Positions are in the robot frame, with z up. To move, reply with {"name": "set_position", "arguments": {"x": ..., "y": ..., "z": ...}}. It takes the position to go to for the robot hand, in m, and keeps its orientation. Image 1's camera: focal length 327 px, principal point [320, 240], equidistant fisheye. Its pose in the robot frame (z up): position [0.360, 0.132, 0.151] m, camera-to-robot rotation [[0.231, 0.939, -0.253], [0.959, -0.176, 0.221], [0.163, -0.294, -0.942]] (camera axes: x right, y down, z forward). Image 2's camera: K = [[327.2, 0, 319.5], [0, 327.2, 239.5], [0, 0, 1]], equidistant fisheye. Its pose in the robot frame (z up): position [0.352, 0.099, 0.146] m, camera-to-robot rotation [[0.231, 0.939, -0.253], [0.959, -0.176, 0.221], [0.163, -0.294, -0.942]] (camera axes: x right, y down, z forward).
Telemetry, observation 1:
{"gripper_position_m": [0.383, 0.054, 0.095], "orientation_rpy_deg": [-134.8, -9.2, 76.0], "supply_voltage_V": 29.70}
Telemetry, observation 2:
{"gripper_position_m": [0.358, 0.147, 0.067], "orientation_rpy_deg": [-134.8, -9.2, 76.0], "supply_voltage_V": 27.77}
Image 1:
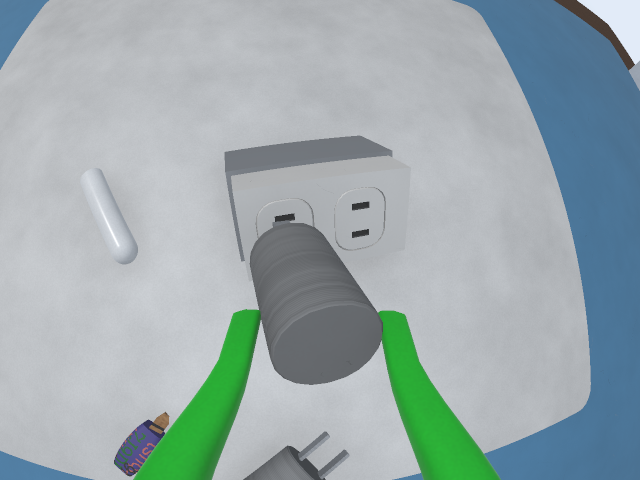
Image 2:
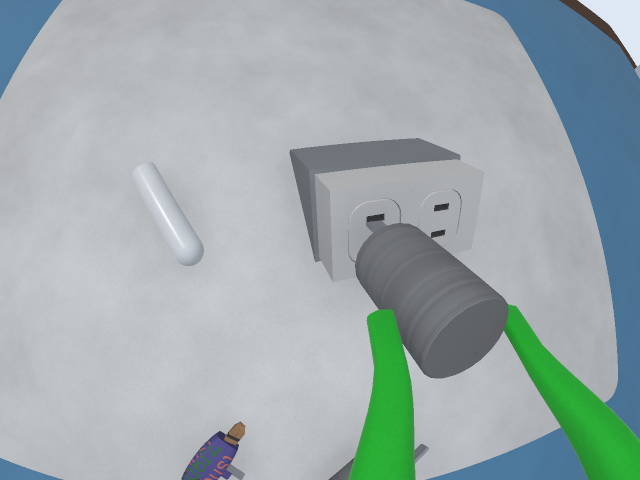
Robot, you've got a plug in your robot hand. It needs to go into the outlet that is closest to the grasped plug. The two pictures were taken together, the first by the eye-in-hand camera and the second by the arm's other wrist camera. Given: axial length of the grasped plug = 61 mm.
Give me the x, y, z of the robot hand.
[0.358, 0.147, 0.067]

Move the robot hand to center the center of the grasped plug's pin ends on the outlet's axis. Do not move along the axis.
{"name": "set_position", "arguments": {"x": 0.358, "y": 0.150, "z": 0.067}}

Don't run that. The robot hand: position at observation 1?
[0.383, 0.054, 0.095]

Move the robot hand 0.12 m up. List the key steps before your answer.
Now at [0.358, 0.147, 0.067]
Move by [0.000, 0.000, 0.120]
x: 0.358 + 0.000 = 0.358
y: 0.147 + 0.000 = 0.147
z: 0.067 + 0.120 = 0.187
So: {"name": "set_position", "arguments": {"x": 0.358, "y": 0.147, "z": 0.187}}

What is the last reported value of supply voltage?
27.77 V
